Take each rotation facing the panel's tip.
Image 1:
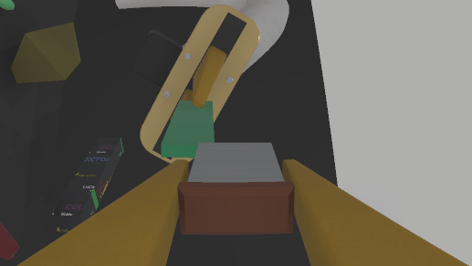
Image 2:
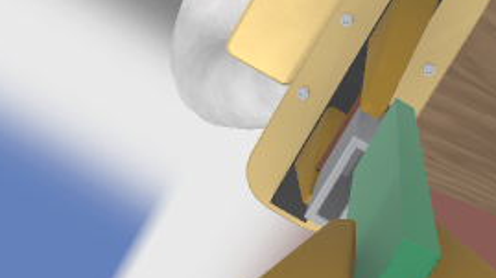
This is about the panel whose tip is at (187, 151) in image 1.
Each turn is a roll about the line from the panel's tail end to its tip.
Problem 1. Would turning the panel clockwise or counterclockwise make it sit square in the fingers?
Clockwise
